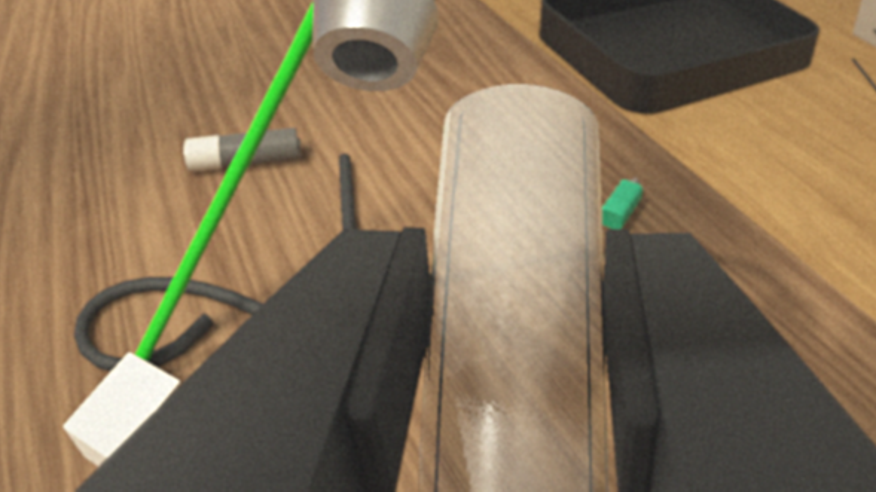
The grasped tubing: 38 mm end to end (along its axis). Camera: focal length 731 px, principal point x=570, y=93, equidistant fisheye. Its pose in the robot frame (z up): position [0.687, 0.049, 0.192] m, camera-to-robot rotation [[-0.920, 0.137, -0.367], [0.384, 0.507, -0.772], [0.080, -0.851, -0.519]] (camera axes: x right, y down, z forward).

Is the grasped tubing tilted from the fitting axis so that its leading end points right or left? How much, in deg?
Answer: Left, 1°

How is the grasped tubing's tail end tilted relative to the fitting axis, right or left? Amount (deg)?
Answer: Right, 1°

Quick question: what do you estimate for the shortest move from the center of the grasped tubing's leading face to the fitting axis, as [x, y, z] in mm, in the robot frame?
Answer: [14.8, -1.6, 8.6]

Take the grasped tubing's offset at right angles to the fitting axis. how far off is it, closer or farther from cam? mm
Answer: farther, 7.6 mm

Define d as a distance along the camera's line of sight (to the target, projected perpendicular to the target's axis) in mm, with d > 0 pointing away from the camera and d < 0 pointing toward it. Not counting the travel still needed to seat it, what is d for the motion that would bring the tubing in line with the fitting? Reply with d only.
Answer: -7.6

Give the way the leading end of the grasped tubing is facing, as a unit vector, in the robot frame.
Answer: [-0.32, -0.86, 0.40]

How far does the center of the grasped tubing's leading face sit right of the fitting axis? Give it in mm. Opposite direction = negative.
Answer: 15.4

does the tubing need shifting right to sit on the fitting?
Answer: no

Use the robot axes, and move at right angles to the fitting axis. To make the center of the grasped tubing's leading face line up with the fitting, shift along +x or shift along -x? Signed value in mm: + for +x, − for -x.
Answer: 14.8

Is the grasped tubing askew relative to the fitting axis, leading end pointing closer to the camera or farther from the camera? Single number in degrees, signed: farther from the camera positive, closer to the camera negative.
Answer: 0

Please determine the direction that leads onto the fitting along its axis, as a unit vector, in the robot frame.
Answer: [-0.33, -0.86, 0.40]

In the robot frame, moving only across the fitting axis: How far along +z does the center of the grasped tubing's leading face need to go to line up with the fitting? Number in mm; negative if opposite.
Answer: 8.6
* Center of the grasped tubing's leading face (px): x=521, y=127
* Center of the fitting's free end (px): x=364, y=60
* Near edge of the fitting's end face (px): x=363, y=27
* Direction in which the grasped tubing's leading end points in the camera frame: [-0.01, -0.82, 0.58]
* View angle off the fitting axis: 54°

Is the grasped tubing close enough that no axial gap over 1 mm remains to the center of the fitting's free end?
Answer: Yes
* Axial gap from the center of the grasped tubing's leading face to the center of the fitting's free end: 0.2 mm
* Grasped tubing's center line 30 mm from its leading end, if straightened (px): x=510, y=437
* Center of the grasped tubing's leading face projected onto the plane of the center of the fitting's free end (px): x=521, y=125
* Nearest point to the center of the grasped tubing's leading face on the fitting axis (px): x=364, y=62
